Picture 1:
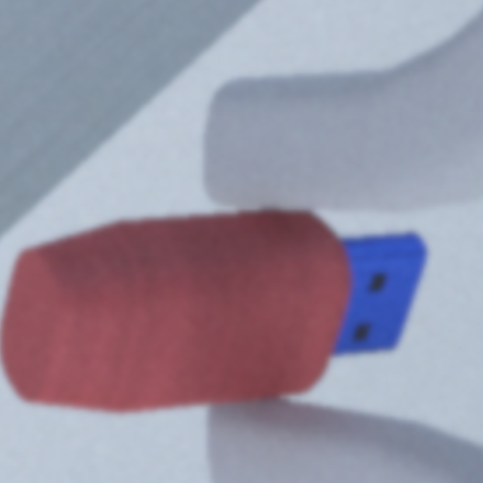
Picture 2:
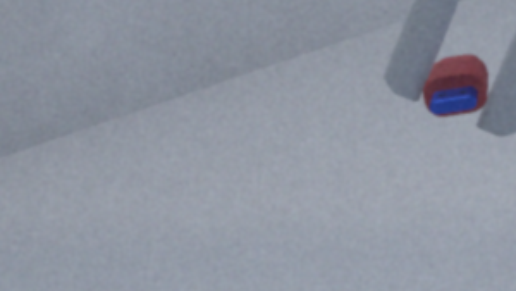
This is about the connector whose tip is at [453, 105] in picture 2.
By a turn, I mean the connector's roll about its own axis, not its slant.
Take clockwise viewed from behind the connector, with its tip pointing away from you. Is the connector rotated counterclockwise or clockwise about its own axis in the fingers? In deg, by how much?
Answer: Clockwise, 31.4°
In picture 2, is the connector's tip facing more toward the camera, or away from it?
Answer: Toward
